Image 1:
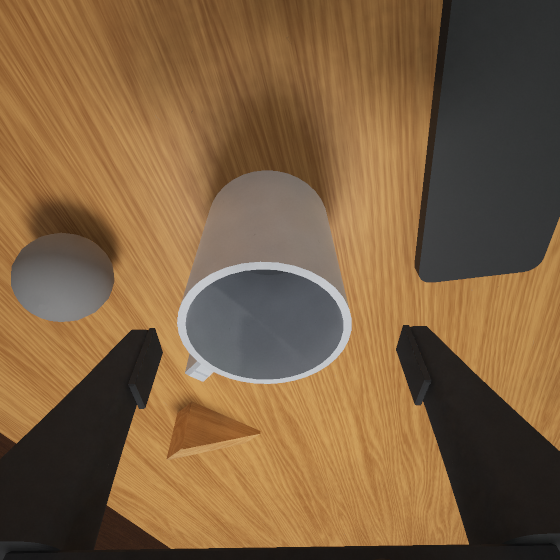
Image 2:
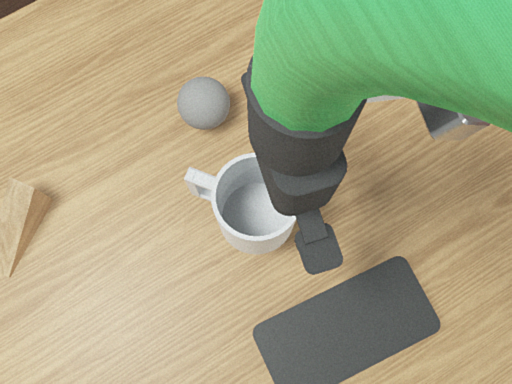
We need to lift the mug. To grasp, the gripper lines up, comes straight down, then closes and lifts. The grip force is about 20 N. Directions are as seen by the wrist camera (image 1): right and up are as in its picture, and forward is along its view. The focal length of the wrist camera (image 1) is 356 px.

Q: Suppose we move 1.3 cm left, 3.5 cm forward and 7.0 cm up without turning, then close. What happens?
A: The fingers miss it, and close on air.

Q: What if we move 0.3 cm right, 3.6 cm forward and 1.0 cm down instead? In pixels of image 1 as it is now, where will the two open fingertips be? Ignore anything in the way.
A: (193, 348) and (378, 346)

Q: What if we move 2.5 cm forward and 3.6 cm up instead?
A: (179, 242) and (378, 240)

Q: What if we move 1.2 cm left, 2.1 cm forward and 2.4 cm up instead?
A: (148, 271) and (352, 269)

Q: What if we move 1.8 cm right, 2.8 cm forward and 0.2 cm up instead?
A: (224, 324) and (419, 322)

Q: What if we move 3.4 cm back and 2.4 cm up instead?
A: (113, 266) and (444, 262)

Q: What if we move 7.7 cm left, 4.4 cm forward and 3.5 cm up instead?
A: (28, 249) and (204, 247)
